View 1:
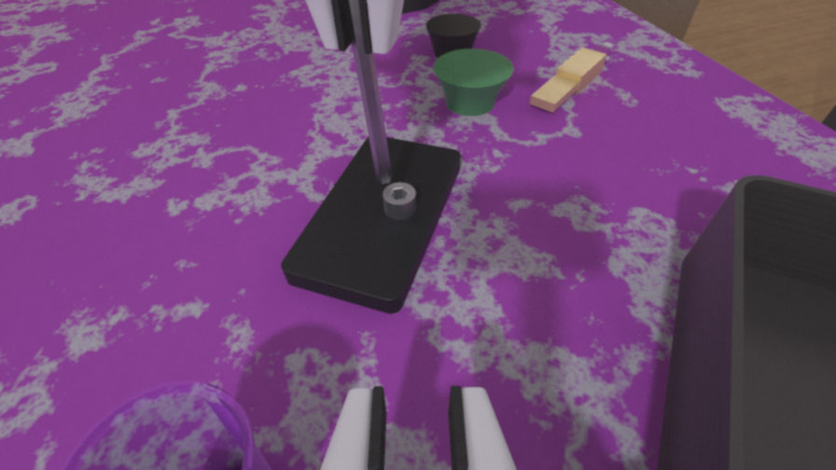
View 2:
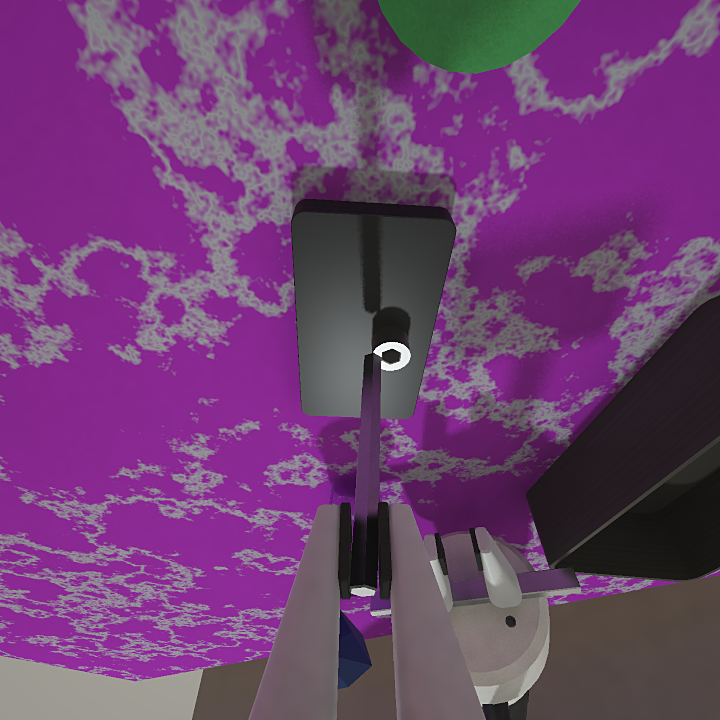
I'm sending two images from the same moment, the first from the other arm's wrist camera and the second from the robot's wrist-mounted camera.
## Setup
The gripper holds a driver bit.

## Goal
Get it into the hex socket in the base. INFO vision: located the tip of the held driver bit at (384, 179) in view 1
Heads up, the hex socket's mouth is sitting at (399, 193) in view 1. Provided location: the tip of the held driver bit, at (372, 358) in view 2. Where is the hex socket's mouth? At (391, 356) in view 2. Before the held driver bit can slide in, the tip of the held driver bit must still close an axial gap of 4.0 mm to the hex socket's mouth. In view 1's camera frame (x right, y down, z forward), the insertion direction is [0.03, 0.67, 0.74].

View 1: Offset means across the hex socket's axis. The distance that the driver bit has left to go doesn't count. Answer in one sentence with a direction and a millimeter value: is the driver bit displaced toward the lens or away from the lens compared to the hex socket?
It is displaced 4.8 mm away from the lens.
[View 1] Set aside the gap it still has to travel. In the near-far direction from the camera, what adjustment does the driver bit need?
Move it nearer the camera.
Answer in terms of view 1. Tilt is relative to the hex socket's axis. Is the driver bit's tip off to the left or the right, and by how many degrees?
The right, 3°
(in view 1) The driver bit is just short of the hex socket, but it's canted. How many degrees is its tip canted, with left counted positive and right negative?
-3°
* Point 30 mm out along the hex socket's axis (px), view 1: (394, 132)
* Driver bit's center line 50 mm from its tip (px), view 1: (365, 64)
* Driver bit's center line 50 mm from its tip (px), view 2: (367, 491)
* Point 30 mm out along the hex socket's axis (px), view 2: (397, 423)
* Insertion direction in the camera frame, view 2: [0.00, -0.67, 0.74]
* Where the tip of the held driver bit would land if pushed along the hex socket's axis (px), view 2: (372, 351)
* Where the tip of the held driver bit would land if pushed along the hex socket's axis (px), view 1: (385, 186)
